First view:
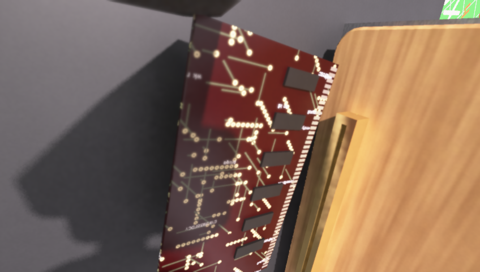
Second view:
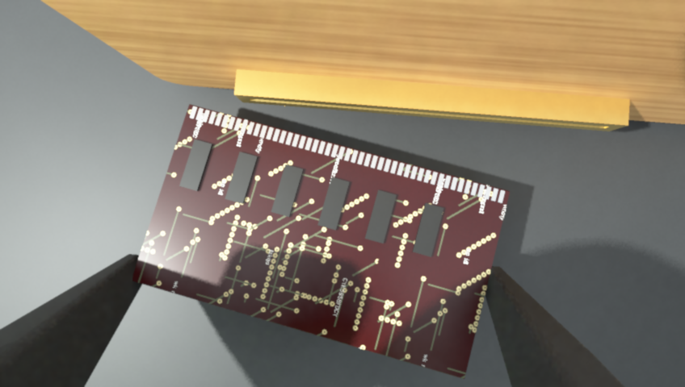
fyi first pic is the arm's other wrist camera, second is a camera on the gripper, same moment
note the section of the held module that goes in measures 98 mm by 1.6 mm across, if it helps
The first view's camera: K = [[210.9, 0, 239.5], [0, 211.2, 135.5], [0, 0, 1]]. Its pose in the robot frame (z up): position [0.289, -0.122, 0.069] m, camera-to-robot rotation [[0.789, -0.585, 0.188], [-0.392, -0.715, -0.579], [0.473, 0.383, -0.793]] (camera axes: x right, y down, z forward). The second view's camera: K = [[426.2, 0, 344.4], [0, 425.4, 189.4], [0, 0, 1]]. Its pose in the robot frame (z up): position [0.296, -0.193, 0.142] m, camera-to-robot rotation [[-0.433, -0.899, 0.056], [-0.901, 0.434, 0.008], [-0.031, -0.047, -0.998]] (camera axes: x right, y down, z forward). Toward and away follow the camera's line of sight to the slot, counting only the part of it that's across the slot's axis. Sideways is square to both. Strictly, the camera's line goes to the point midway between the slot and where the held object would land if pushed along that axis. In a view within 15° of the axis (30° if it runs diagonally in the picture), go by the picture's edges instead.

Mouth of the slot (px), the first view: [316, 224]
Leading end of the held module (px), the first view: [295, 182]
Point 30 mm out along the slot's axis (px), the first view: [262, 249]
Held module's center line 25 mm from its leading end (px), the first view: [249, 190]
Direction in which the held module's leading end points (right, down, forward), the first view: [0.82, 0.01, 0.57]
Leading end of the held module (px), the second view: [346, 147]
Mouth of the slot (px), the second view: [425, 113]
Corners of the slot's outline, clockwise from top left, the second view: [255, 99], [601, 126], [596, 127], [257, 101]
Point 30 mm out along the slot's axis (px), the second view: [416, 221]
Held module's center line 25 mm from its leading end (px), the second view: [323, 228]
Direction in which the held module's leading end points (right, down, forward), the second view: [0.27, -0.96, 0.10]
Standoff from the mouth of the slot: 10.1 mm
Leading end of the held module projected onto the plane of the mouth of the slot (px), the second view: [349, 113]
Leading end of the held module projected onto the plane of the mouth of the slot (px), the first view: [312, 176]
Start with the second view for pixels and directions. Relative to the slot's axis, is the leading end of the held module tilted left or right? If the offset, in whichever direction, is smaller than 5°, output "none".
Right
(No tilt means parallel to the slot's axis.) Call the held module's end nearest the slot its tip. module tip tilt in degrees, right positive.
10
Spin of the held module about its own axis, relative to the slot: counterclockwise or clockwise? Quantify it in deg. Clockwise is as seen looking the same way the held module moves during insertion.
0°
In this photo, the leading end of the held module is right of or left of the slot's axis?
Left
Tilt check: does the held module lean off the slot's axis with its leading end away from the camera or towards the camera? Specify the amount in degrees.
4° away
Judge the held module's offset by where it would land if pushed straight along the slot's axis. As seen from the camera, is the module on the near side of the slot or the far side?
far
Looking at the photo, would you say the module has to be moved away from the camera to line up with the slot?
No
